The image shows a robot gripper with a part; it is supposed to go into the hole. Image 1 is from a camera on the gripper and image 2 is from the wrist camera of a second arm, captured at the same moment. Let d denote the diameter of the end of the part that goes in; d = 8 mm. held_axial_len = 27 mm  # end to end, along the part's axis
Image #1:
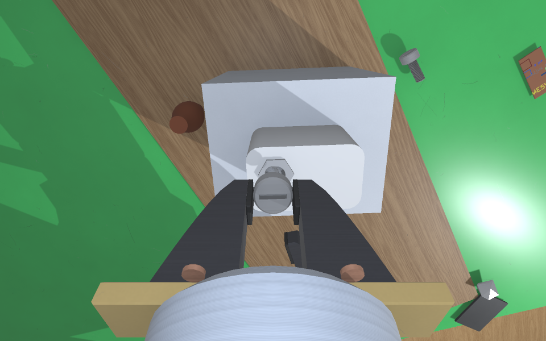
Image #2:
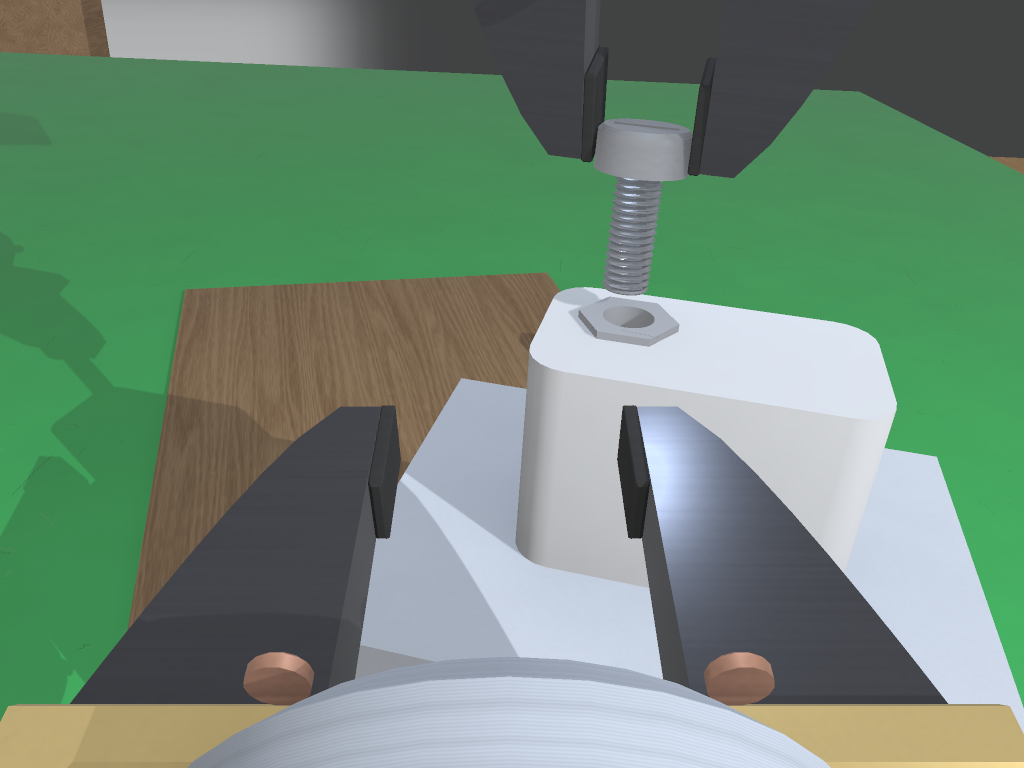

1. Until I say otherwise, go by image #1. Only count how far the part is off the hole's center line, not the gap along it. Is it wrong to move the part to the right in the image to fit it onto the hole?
No
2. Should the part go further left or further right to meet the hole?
right
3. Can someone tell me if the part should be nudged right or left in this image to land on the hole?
It should be nudged right.
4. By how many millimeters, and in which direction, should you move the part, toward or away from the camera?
2.3 mm away from the camera
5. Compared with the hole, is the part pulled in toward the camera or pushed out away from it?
Pulled in
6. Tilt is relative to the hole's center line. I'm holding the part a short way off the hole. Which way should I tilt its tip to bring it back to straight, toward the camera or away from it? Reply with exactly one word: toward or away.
toward
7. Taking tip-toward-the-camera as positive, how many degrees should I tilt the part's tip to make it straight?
4 degrees
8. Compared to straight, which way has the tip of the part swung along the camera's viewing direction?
Away from the camera
